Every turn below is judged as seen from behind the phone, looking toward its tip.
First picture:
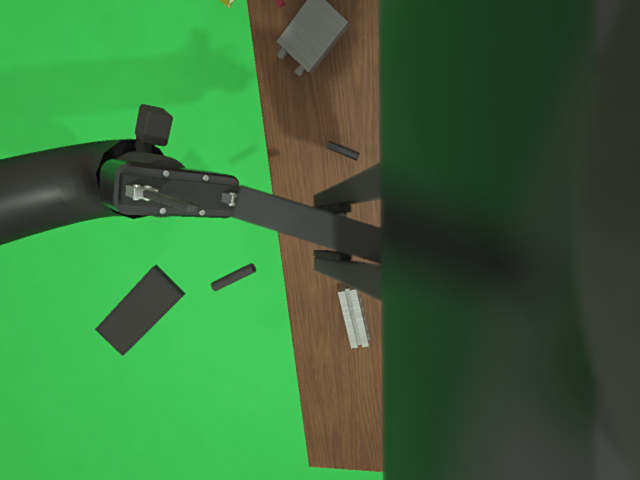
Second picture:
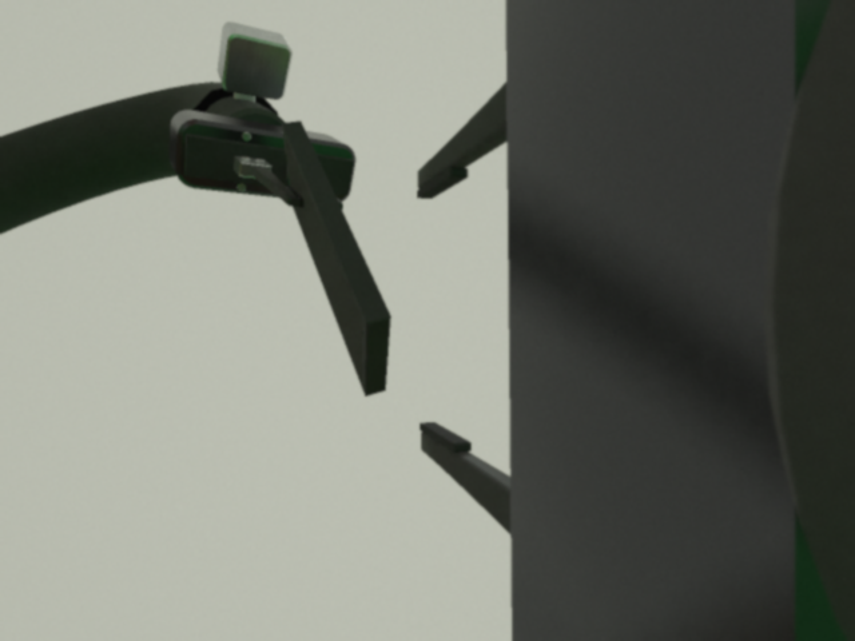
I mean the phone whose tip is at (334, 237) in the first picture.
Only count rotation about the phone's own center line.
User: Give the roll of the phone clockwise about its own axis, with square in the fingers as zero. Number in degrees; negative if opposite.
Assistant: 18.0
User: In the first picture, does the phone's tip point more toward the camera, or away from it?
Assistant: Away
